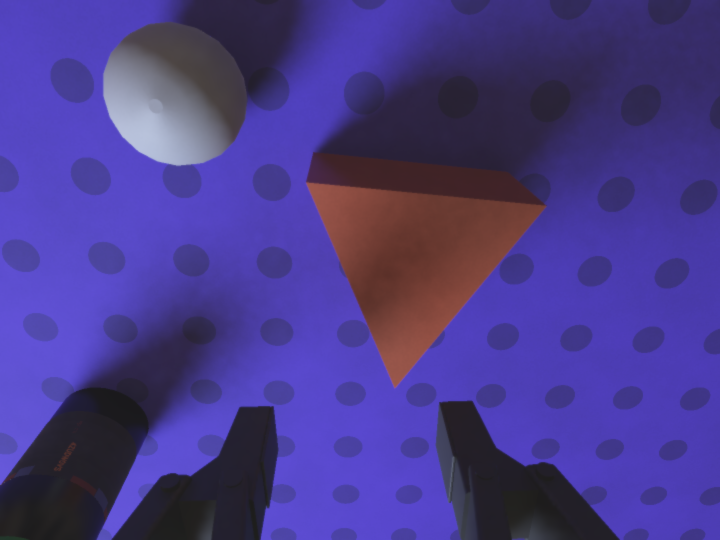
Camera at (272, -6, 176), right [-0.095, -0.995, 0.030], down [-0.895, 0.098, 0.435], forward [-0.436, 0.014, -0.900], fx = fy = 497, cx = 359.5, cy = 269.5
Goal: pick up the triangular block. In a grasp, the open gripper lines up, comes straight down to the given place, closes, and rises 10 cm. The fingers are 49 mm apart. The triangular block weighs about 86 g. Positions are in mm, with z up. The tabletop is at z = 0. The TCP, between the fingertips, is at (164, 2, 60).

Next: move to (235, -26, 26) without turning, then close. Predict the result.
A finger hits the triangular block on the way in.

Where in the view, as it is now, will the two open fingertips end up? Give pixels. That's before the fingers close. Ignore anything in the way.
(341, 160) and (502, 157)

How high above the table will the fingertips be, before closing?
26 mm

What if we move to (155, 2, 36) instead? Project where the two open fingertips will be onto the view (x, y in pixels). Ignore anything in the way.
(288, 397) and (426, 393)

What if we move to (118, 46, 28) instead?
(195, 466) and (317, 462)
